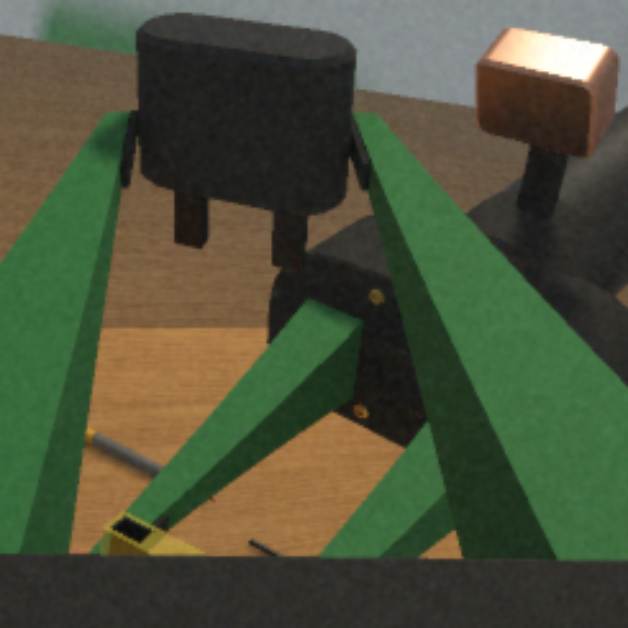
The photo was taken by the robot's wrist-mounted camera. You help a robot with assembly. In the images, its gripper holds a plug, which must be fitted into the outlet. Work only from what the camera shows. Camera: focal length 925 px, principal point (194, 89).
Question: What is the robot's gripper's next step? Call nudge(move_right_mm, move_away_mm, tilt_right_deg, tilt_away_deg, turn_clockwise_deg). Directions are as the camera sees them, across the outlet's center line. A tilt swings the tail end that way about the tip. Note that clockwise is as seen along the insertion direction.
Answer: nudge(-3.8, -7.7, 7, 14, 8)
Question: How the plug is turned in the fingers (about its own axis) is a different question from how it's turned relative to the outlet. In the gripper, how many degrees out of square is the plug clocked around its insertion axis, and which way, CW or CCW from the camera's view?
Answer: 22° CW
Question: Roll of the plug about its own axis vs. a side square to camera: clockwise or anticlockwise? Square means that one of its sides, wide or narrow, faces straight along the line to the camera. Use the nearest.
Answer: Clockwise
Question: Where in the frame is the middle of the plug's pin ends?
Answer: (238, 254)
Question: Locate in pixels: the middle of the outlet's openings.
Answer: (174, 551)
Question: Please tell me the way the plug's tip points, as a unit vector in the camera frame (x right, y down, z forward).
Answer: [0.00, 0.92, 0.39]
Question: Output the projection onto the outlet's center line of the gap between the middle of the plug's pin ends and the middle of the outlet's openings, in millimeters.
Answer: 65.7
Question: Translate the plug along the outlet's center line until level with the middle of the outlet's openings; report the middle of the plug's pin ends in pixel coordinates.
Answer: (194, 532)
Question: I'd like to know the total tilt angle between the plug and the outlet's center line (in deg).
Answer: 16
